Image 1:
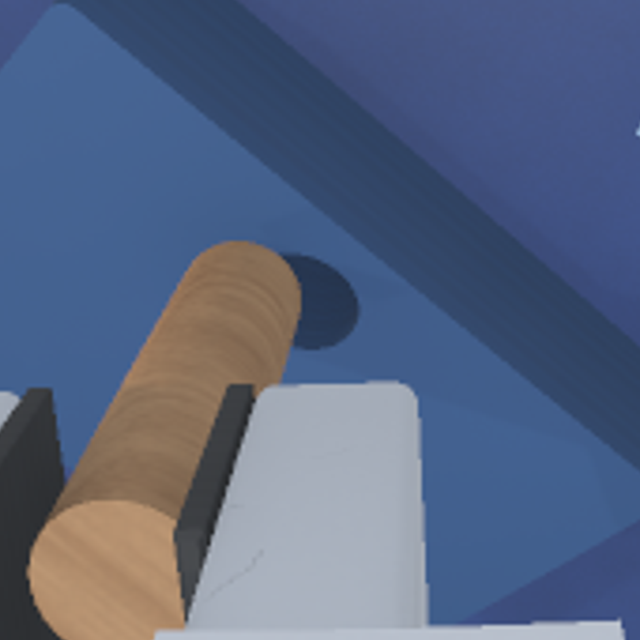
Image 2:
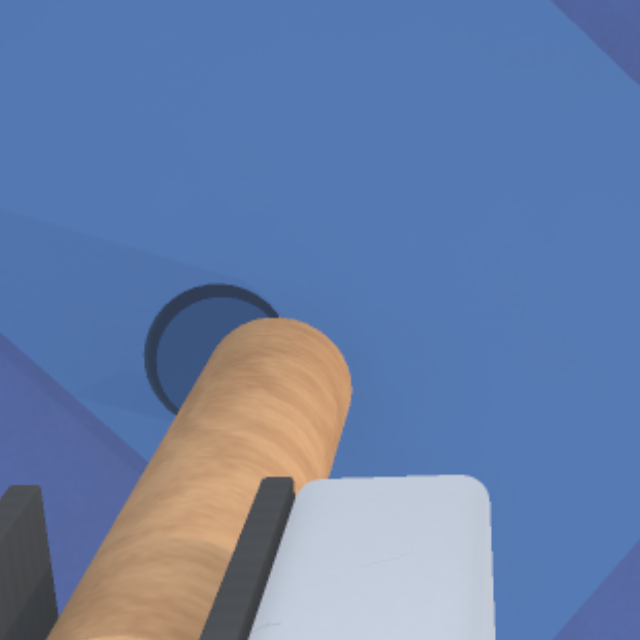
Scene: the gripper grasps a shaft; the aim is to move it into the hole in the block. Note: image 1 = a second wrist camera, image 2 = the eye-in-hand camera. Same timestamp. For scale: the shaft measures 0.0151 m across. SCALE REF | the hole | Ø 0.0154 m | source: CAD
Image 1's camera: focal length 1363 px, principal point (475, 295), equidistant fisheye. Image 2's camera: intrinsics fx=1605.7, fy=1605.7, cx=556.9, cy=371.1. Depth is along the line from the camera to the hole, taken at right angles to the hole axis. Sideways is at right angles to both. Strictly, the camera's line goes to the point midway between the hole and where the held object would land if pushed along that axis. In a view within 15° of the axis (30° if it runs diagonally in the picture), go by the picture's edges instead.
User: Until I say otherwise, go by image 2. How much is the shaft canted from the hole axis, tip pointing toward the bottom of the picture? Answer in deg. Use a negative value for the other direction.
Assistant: -20

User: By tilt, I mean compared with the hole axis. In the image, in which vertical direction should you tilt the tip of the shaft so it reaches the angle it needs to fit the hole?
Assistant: Down

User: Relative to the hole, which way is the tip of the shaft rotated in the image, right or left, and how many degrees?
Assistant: Right, 9 degrees

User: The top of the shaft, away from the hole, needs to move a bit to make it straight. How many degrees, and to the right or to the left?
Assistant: 9° to the right

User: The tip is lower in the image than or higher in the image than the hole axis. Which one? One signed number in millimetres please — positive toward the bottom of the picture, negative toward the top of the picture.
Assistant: +3.3

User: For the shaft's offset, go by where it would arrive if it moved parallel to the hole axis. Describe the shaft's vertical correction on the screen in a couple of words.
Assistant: Move it up
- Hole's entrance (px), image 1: (300, 303)
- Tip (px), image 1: (240, 299)
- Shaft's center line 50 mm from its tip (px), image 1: (165, 479)
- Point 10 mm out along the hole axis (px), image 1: (280, 353)
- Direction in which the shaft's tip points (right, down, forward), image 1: [-0.02, -0.32, 0.95]
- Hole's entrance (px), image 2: (218, 356)
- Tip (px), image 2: (278, 387)
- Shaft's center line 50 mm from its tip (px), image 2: (184, 607)
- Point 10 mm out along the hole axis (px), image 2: (216, 353)
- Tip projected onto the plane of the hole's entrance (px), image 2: (278, 387)
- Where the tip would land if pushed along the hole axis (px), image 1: (250, 277)

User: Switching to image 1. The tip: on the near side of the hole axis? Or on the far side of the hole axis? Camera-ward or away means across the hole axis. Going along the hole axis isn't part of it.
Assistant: Near side

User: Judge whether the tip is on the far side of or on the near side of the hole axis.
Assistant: Near side
